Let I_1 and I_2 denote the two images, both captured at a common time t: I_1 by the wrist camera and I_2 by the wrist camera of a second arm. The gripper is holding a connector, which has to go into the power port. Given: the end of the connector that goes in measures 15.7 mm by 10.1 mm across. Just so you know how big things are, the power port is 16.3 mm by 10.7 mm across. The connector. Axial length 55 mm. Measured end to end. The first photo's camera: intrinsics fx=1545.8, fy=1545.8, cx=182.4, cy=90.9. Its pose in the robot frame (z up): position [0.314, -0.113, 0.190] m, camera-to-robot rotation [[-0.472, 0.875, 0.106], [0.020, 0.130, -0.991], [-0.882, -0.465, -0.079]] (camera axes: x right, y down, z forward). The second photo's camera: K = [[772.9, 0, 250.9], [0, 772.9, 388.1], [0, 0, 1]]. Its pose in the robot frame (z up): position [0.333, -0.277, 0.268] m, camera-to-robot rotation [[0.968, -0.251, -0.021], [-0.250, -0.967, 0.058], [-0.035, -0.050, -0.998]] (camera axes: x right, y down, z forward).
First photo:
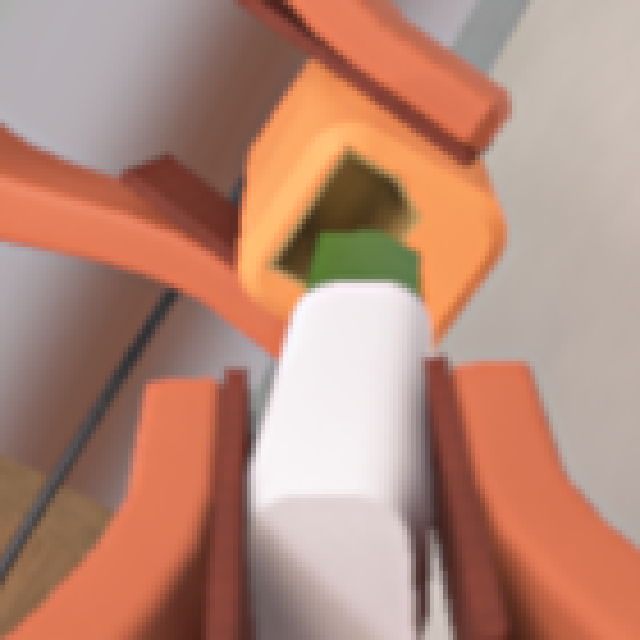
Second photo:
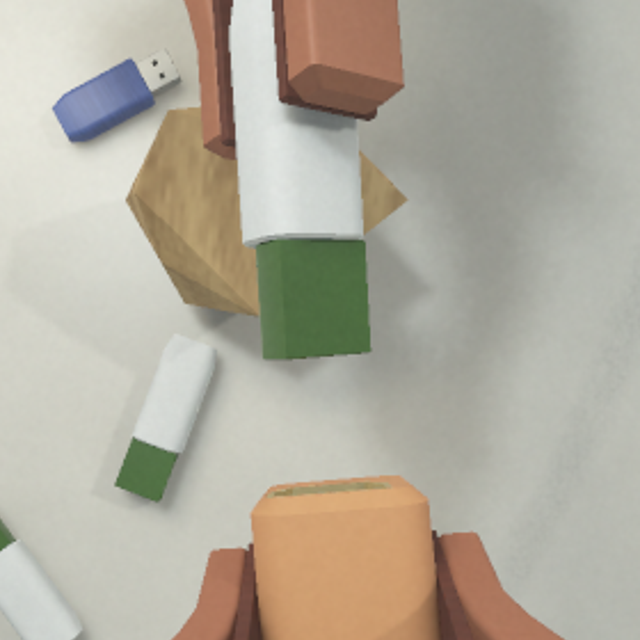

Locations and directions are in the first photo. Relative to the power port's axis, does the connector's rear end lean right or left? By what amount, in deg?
5.7° left
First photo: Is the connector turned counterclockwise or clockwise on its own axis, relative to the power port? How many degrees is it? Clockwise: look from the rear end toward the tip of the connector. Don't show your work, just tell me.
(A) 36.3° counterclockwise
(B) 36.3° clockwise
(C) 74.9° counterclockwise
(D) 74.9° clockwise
A
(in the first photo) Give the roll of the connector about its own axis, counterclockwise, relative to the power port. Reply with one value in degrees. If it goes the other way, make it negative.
36.3
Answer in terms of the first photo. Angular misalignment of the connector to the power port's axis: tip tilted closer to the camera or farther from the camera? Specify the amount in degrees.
2.1° farther
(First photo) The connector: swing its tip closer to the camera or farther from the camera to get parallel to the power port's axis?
Closer
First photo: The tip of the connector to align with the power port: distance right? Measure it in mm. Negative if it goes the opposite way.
-2
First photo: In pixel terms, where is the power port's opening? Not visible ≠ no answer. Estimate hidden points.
[349, 232]
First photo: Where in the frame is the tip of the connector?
[374, 302]
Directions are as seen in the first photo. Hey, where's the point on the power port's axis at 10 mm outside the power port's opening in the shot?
[352, 264]
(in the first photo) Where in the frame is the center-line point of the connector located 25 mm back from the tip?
[359, 408]
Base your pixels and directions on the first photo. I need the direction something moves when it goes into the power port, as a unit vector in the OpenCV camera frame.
[0.07, -0.26, 0.96]
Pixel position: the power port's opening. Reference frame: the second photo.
[328, 488]
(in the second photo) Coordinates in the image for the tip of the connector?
[310, 356]
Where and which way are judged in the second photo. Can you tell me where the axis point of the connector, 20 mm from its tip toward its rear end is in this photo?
[302, 225]
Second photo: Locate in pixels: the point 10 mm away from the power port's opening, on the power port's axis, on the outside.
[322, 422]
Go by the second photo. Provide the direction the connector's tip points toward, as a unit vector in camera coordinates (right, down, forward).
[0.06, 1.00, 0.06]
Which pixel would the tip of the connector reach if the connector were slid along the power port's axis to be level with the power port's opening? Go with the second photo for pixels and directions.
[322, 488]
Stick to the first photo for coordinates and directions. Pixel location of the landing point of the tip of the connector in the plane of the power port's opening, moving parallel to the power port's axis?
[366, 234]
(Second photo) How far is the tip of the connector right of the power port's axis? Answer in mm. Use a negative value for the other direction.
-1
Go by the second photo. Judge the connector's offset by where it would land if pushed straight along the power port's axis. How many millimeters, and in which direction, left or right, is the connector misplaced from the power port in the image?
1 mm, left
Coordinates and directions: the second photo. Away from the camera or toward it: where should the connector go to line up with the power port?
Toward it
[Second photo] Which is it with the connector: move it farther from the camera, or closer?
Move it closer to the camera, 2 mm.
